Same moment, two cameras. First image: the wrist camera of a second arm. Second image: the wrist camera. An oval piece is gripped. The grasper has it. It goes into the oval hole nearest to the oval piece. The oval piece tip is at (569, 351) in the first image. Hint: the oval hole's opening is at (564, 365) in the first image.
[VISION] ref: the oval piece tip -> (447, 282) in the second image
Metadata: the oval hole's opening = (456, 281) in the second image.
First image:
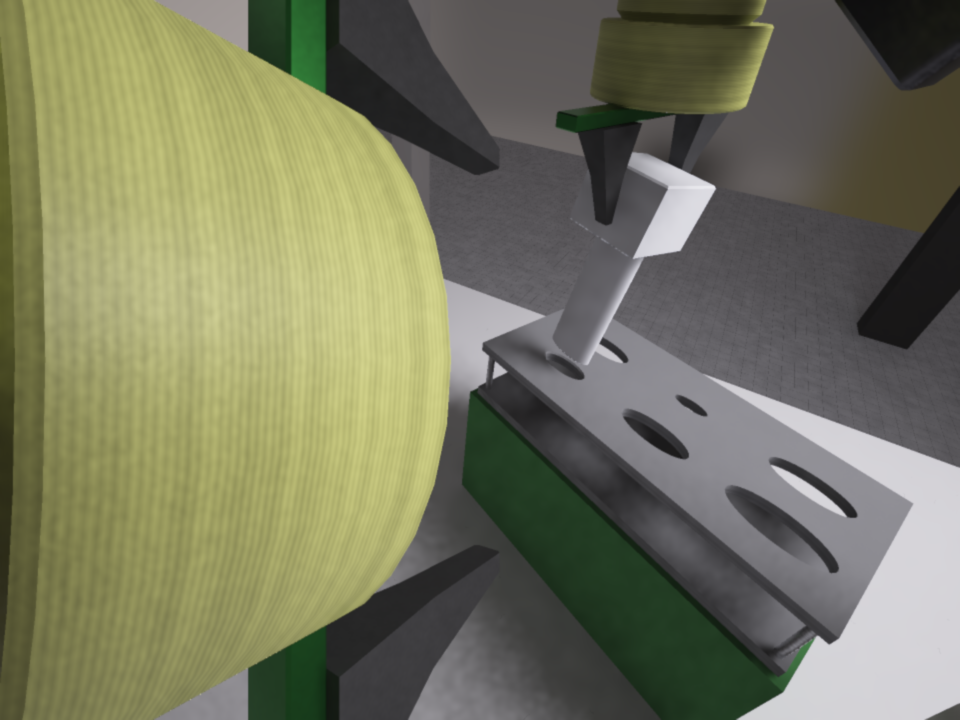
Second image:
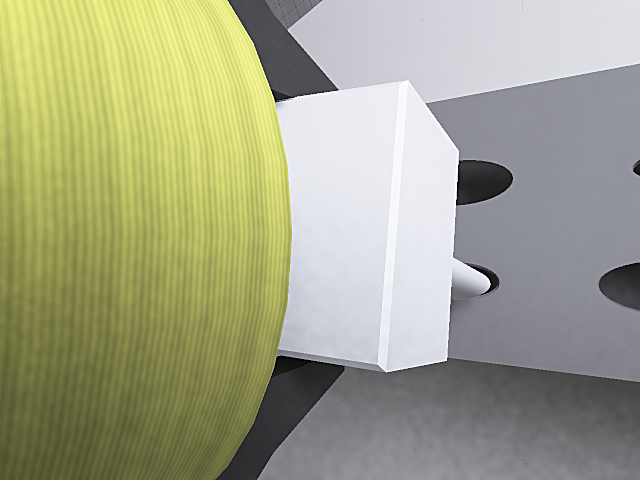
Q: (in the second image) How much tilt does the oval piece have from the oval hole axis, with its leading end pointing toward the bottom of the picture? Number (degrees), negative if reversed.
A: +7
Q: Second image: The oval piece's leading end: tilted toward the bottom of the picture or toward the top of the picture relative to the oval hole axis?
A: down
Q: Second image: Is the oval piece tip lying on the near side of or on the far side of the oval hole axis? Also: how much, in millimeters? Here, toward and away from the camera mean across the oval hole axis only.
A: 1.1 mm to the near side
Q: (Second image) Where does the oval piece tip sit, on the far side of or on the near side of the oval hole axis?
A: near side
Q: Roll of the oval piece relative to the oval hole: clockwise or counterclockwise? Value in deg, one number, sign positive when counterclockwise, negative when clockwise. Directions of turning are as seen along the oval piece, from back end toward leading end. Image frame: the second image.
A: -1
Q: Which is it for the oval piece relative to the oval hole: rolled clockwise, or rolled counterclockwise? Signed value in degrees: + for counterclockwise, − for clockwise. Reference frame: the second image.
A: -1
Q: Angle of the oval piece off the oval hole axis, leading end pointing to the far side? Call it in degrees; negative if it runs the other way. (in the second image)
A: +7
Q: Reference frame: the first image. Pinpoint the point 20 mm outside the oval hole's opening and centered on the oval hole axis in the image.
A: (570, 341)
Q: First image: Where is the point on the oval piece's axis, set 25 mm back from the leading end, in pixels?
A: (583, 320)
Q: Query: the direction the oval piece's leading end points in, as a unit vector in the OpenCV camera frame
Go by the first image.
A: [-0.24, 0.75, 0.62]
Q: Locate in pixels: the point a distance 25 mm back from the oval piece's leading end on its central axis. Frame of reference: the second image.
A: (428, 275)
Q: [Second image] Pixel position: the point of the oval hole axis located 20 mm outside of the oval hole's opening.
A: (437, 282)
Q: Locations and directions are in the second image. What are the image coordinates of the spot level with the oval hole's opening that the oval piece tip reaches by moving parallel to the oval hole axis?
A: (458, 281)
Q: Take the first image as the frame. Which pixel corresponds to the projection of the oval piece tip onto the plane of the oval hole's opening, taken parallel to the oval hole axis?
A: (565, 365)
